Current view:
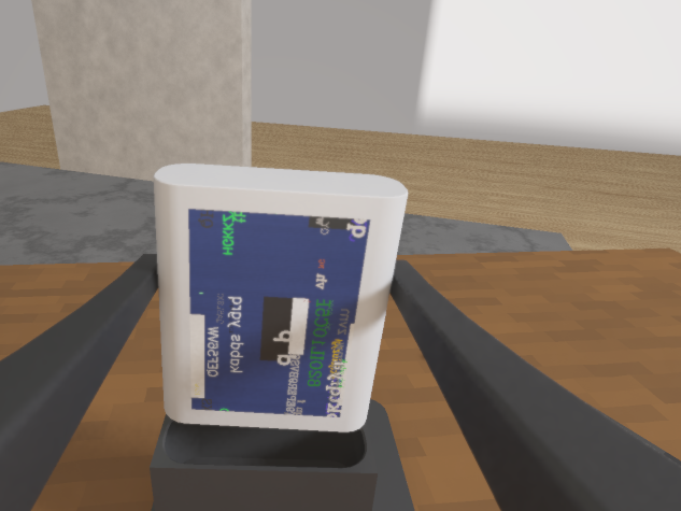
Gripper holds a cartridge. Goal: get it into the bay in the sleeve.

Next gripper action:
Swing the cartridge's tail end 2° left, pivoting on its leading end. Then slide it straight in.
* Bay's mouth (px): [264, 435]
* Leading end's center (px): [265, 403]
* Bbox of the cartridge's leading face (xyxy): [164, 377, 365, 432]
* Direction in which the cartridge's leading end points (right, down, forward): [-0.06, 0.92, 0.39]
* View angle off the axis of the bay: 42°
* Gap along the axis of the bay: 0.012 m
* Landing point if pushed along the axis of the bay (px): [265, 435]
